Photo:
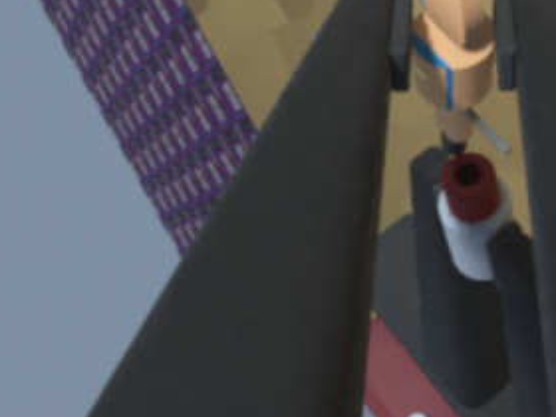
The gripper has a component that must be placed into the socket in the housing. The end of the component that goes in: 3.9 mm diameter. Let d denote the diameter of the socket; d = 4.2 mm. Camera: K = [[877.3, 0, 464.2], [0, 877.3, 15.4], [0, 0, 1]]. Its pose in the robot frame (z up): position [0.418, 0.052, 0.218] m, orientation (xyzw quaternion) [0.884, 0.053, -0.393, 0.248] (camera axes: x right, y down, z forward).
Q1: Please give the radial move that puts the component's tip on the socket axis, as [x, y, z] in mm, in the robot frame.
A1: [3.8, -1.2, 1.4]
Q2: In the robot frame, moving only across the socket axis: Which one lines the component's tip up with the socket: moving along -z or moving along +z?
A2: +z
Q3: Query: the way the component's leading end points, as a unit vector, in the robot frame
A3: [-0.37, -0.91, -0.21]
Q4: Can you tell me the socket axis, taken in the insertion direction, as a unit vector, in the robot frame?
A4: [-0.21, -0.95, -0.25]
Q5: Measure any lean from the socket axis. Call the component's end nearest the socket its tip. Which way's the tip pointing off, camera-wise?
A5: Away from the camera.
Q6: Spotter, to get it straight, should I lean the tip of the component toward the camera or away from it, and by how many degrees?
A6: Toward the camera, 7°
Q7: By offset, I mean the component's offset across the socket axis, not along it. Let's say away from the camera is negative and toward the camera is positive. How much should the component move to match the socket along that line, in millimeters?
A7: +4.1 mm
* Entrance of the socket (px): (467, 174)
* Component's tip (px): (454, 145)
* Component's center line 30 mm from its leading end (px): (453, 25)
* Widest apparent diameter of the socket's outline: 28 px
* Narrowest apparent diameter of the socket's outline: 24 px
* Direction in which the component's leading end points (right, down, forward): [0.00, 0.60, 0.80]
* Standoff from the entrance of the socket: 2.1 mm
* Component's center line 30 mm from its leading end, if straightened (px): (420, 9)
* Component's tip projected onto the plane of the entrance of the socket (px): (456, 153)
